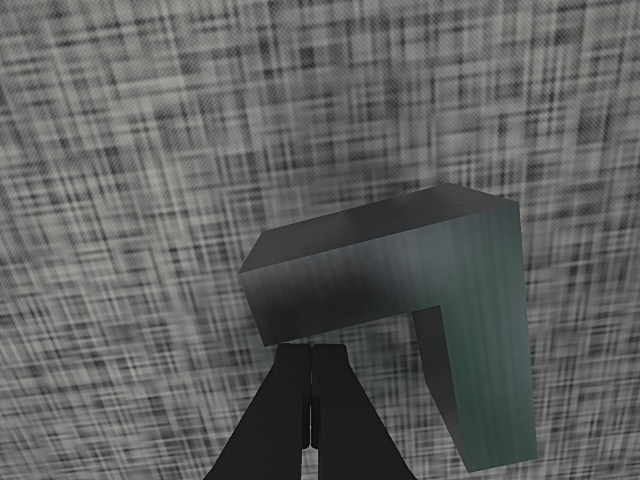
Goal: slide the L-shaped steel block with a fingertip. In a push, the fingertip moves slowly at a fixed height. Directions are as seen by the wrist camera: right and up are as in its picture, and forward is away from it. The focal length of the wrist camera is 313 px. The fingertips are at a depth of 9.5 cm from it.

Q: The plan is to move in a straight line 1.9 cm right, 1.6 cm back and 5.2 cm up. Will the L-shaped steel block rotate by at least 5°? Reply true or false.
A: true

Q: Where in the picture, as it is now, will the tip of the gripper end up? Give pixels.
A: (386, 186)

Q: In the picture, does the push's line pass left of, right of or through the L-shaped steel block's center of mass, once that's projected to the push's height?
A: Left of it

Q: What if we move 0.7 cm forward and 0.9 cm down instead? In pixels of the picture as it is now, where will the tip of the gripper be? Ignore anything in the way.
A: (312, 386)
